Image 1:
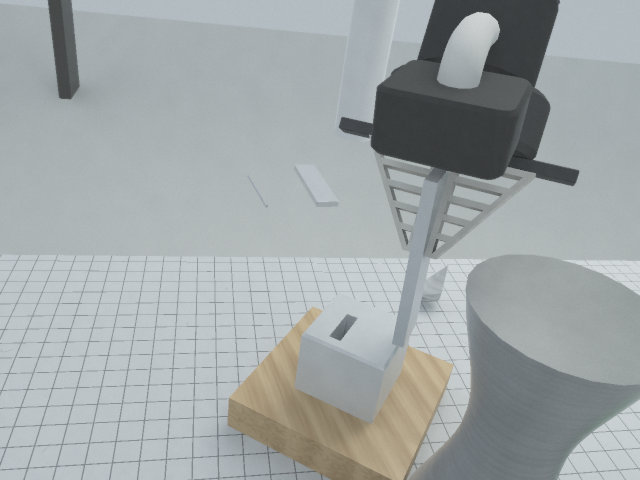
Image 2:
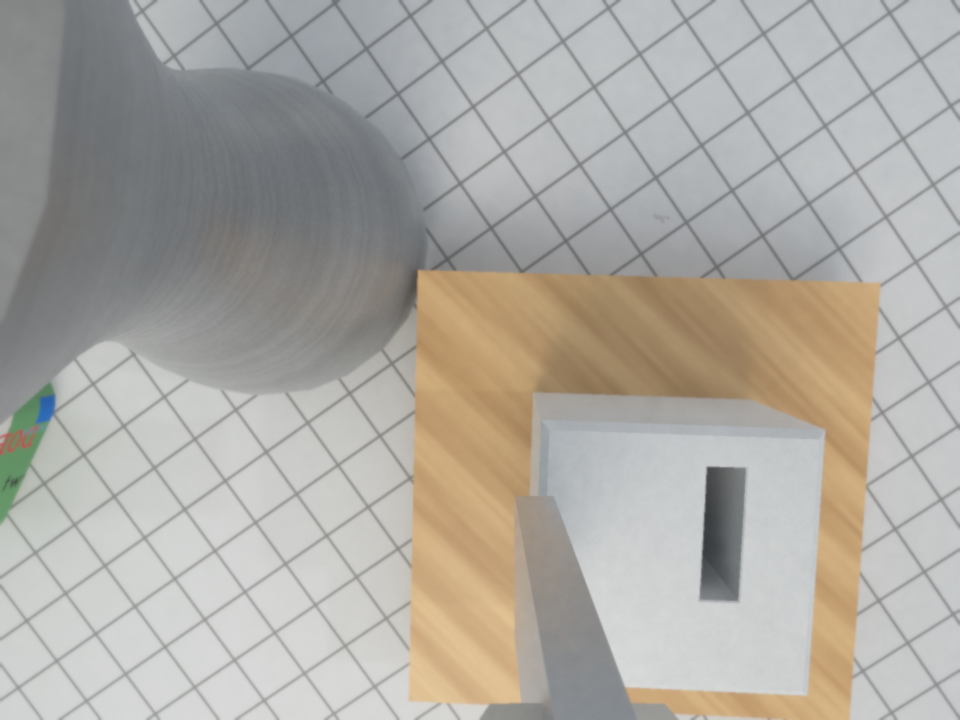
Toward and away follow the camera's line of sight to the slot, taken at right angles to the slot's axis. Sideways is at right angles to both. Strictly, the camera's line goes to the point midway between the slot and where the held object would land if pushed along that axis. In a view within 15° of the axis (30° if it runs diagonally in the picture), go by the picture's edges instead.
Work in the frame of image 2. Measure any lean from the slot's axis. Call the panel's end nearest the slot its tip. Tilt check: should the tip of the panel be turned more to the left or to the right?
right
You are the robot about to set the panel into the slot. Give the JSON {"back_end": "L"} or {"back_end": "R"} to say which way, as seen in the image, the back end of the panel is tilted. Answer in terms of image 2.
{"back_end": "R"}
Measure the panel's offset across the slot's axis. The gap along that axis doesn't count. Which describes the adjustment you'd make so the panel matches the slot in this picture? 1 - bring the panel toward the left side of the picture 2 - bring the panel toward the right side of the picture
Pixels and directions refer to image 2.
2
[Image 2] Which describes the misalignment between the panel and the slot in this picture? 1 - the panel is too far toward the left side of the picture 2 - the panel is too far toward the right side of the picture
1
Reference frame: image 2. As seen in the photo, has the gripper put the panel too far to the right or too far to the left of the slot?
It has put it too far to the left.
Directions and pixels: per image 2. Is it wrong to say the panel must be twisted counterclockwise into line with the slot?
Yes
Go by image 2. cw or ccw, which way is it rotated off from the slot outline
ccw
